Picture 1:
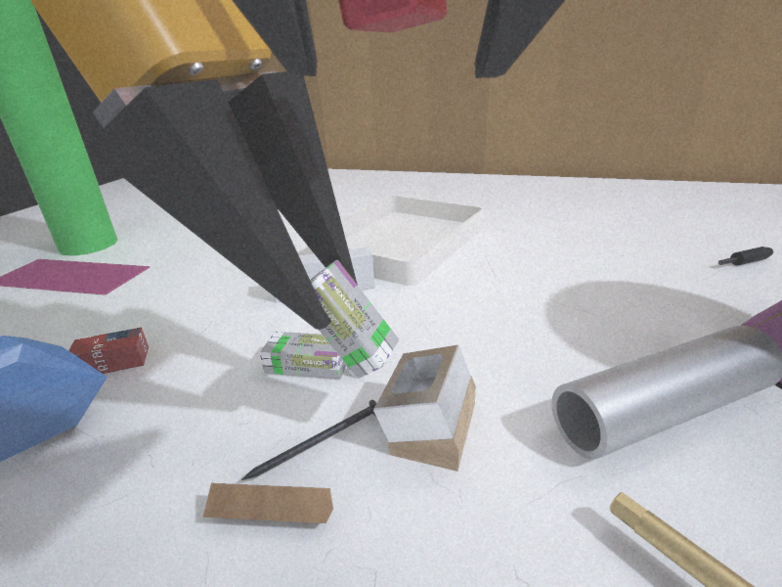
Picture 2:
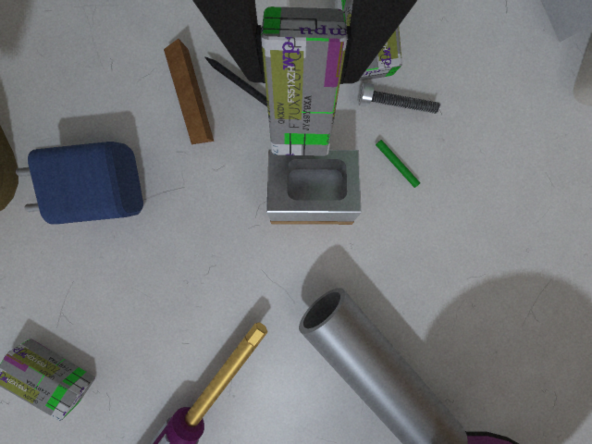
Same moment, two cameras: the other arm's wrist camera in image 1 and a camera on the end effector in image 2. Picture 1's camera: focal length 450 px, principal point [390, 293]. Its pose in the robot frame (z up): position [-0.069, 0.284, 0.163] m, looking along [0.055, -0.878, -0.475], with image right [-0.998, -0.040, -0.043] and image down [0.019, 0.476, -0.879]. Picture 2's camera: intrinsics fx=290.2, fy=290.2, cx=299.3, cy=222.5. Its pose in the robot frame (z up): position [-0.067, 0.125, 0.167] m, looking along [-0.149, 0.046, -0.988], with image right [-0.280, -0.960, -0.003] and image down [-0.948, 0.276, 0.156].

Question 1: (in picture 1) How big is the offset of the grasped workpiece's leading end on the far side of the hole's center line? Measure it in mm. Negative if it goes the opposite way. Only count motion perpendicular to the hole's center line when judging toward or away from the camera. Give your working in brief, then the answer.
Picture 1: tip at [379, 358], hole at [418, 373]
Picture 2: tip at [300, 141], hole at [317, 179]
Let g be the gap along the axis, d the offset away from picture 1's camera, and s the offset to the right in picture 1
s ≈ -13.4 mm
In picture 1 it looks 12.7 mm out along the axis: 0.86 g + 0.5 d + 0.02 s = 12.7
In picture 2 it looks -9.5 mm across the axis (right is positive): 0.76 d + 0.66 s = -9.5
Solving: g = 15.6 mm, d = -0.9 mm
Final answer: -0.9
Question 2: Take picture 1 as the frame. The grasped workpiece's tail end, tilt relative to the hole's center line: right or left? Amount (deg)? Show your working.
Tip at [379, 358]
30 mm back along its center line: [338, 306]
If it were straight, that would be at [352, 301]
The difference has a component of 15.9 px left
At about 2.33 px/mm, that's 15.9 / 2.33 = 6.8 mm
Its tail end leans asin(6.8 / 30) = 13° that way, so its tip points right
Final answer: 13° left
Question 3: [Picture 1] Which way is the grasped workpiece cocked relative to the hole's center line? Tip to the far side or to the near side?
near side
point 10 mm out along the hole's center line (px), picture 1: [410, 355]
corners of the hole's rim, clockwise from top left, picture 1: [407, 358], [444, 353], [430, 389], [389, 394]
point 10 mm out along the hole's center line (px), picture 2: [318, 171]
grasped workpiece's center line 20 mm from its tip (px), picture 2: [301, 101]
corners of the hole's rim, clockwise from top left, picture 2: [287, 158], [346, 159], [347, 200], [287, 200]
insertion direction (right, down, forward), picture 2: [0.00, 0.20, 0.98]
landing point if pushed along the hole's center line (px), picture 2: [300, 157]
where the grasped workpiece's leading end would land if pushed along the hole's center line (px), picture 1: [392, 386]
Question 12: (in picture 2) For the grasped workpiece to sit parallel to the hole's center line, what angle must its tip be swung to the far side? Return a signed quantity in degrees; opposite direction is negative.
16
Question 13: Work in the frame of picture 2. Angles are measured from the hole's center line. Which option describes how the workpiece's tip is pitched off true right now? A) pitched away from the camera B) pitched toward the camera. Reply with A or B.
B
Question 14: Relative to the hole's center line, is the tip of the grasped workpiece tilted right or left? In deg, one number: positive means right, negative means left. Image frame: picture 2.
0
